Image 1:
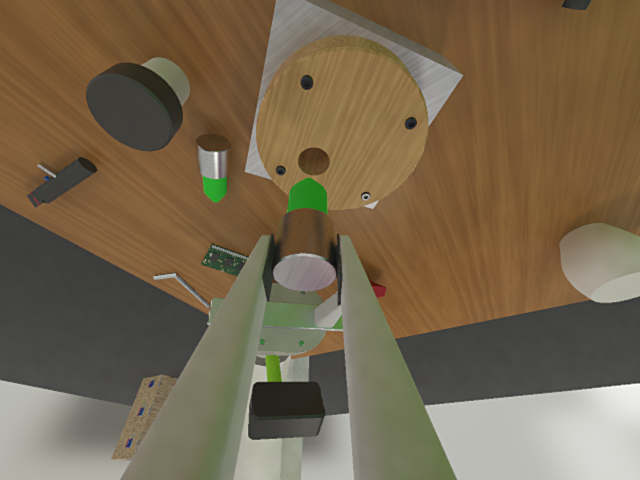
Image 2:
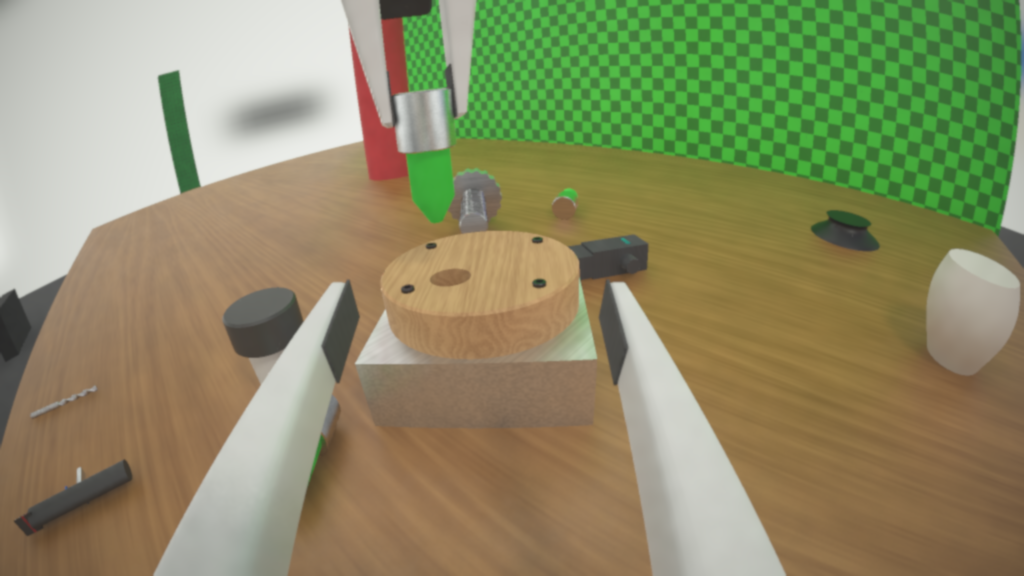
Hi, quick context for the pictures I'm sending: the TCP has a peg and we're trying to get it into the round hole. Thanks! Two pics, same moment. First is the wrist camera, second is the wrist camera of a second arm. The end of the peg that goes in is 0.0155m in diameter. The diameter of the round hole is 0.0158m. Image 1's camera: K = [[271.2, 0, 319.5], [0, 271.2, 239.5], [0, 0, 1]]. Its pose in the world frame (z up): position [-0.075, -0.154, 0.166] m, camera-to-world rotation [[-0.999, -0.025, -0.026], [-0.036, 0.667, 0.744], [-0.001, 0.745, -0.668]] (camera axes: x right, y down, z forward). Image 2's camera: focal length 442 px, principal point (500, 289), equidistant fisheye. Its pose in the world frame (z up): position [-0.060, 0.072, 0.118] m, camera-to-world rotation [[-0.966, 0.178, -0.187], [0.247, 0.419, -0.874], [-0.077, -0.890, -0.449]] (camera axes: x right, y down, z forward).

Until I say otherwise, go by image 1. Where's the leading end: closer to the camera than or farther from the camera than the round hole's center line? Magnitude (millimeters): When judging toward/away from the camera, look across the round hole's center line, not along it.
closer, 3.7 mm
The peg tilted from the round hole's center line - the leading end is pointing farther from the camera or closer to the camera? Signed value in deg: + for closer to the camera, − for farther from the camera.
1
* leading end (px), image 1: (308, 181)
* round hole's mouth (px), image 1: (313, 162)
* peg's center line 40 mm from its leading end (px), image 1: (305, 255)
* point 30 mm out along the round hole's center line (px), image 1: (312, 201)
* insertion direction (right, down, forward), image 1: [0.00, -0.74, 0.67]
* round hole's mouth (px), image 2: (450, 277)
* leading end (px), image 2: (436, 221)
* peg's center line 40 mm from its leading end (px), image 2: (423, 112)
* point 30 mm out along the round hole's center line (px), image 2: (440, 200)
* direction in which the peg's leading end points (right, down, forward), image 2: [0.07, 0.88, 0.46]
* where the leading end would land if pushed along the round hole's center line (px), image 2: (444, 274)
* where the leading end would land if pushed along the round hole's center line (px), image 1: (310, 155)
